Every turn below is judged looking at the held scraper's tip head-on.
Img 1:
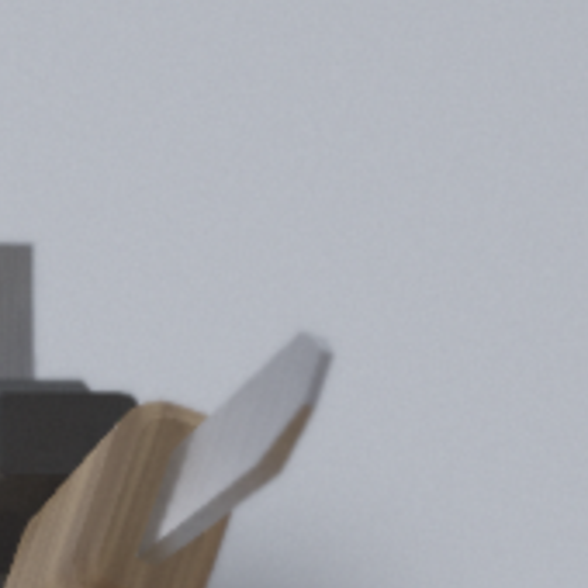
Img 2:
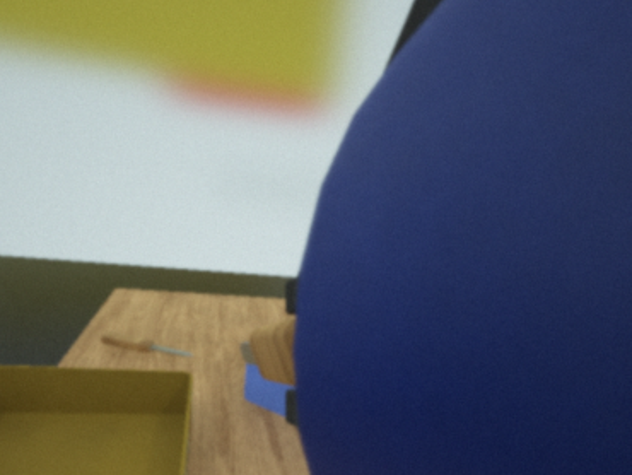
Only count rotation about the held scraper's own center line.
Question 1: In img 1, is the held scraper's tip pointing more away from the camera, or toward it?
toward
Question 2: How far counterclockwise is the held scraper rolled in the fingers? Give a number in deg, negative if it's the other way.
-20
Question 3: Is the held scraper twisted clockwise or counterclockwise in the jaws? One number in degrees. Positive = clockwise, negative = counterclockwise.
20
